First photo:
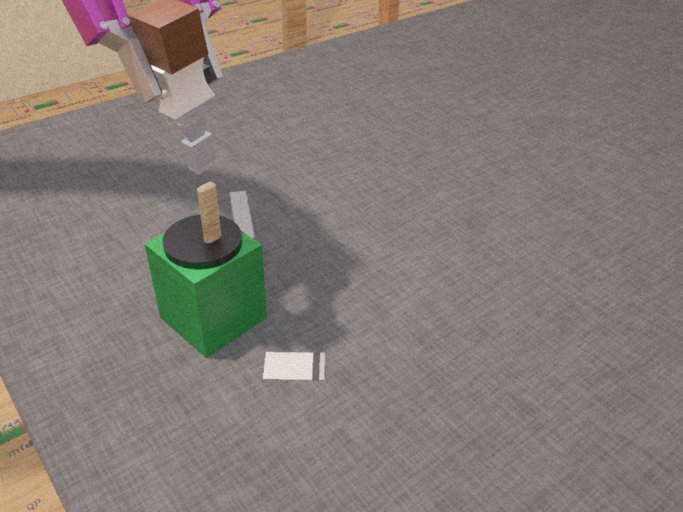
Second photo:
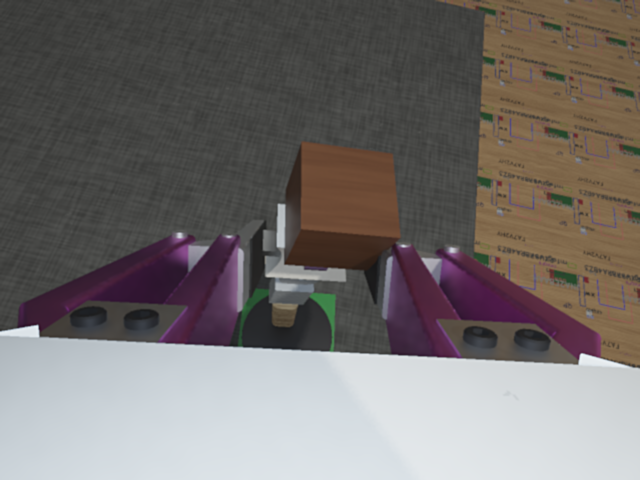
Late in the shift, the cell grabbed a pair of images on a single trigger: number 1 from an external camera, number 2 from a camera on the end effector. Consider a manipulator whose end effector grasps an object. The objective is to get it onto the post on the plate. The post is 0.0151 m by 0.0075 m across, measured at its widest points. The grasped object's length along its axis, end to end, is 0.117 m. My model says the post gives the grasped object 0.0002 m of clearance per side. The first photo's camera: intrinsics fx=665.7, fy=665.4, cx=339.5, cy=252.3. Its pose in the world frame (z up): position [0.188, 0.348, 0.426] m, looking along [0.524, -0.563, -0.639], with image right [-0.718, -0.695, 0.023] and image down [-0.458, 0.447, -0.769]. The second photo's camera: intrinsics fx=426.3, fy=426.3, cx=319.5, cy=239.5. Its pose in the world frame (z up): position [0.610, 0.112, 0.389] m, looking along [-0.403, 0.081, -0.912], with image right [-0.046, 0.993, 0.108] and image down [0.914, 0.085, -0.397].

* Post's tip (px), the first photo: [206, 185]
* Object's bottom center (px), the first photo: [203, 165]
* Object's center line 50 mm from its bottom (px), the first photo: [188, 106]
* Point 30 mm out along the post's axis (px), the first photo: [201, 150]
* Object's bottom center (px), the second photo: [286, 293]
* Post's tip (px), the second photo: [285, 302]
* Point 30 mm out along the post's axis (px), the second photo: [287, 286]
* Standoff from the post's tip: 17.2 mm
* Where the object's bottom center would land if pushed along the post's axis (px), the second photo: [285, 301]
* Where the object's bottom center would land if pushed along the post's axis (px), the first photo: [206, 185]

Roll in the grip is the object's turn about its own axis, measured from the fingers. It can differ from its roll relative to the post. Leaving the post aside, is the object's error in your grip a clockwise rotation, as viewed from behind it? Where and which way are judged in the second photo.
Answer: No

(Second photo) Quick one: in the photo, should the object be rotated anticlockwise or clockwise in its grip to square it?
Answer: It should be rotated clockwise in its grip.

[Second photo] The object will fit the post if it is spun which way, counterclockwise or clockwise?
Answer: clockwise

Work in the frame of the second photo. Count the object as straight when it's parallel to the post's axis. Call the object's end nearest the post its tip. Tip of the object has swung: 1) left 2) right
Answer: 1

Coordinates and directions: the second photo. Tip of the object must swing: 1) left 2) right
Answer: 2
